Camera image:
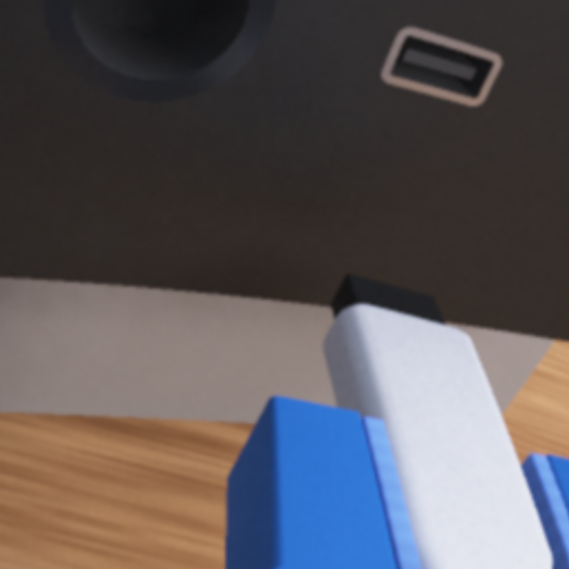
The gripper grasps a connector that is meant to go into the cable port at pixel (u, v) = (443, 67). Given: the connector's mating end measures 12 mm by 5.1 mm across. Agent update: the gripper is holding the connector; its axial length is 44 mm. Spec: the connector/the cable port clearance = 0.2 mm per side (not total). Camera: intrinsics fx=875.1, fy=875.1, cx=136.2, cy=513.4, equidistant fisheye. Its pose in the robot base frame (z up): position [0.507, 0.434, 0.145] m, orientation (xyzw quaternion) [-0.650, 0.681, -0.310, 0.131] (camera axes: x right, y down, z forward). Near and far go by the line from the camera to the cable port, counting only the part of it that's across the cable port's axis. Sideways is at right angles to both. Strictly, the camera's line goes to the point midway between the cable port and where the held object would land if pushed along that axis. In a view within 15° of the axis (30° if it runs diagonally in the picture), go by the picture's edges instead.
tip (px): (382, 300)
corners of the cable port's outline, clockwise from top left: (406, 34), (495, 61), (476, 99), (388, 75)
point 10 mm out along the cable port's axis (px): (481, 109)
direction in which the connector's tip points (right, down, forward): [-0.02, -0.80, 0.61]

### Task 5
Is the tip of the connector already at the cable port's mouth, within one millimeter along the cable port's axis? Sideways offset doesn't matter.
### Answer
no
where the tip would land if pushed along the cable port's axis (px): (349, 237)
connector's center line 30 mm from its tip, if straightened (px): (479, 503)

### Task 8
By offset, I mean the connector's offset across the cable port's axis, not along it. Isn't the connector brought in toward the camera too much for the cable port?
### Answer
No

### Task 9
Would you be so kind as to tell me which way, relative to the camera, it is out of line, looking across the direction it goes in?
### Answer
Away from the camera

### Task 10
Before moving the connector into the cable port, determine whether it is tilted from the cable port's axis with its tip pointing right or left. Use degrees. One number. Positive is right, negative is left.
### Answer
+4.5

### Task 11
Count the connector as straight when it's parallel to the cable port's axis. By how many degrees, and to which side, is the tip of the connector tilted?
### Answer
4.5° to the right

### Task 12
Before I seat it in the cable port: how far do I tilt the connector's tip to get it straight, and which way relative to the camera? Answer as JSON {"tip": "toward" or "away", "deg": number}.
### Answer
{"tip": "toward", "deg": 6.0}

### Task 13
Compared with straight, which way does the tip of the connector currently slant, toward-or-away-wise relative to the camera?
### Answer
Away from the camera

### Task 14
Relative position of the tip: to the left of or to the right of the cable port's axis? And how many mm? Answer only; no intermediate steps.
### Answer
left, 22 mm

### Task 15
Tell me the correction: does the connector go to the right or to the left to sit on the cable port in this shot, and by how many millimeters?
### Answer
To the right, 22 millimeters

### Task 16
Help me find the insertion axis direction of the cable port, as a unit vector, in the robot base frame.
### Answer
[1.00, 0.03, 0.00]

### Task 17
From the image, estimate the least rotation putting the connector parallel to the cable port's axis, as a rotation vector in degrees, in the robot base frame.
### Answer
[0, 0, 7]

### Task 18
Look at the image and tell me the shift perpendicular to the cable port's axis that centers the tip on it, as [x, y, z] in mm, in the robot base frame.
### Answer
[0.1, -1.8, 25.6]

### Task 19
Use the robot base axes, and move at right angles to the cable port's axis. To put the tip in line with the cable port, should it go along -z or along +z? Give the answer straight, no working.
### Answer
+z
